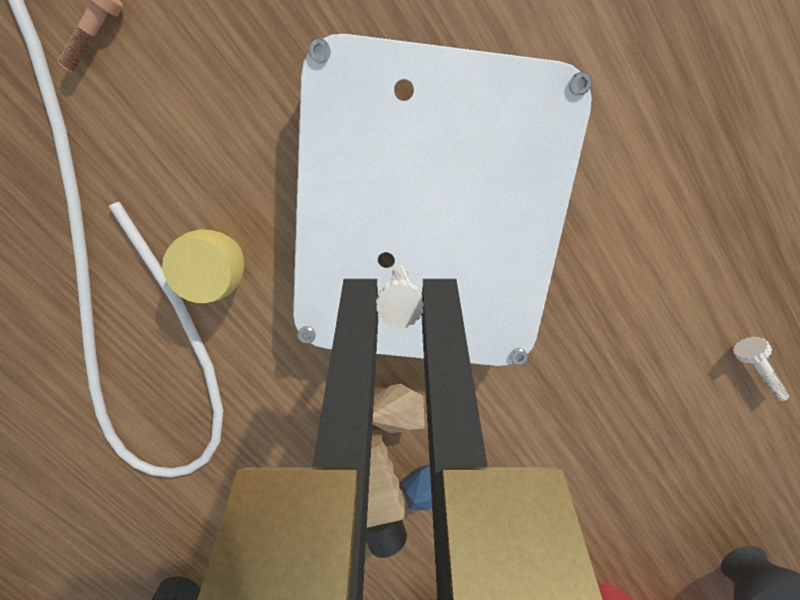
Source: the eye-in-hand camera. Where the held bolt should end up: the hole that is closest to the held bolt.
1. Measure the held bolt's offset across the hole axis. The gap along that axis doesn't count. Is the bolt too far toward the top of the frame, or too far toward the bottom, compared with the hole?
Too far toward the top
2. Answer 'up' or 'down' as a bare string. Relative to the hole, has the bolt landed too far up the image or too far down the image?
up
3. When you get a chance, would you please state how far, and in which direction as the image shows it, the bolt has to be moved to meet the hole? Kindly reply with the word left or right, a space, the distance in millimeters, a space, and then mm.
left 4.9 mm
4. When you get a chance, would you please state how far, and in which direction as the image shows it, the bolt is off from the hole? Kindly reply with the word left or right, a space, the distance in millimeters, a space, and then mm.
right 4.9 mm
